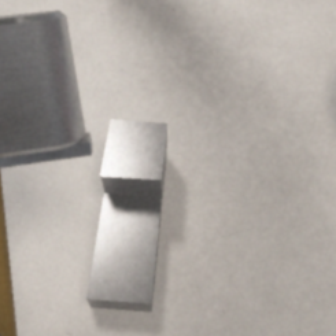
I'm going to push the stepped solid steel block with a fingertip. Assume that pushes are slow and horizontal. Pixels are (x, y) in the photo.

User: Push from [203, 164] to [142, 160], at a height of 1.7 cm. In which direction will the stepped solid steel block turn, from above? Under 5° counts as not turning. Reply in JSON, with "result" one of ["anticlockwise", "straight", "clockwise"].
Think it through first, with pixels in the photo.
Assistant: In the photo, it goes mostly left.
The center of mass is at [133, 199].
The push's line passes above the center of mass.
Pushing left, above the center of mass, turns it counterclockwise.
Answer: {"result": "anticlockwise"}
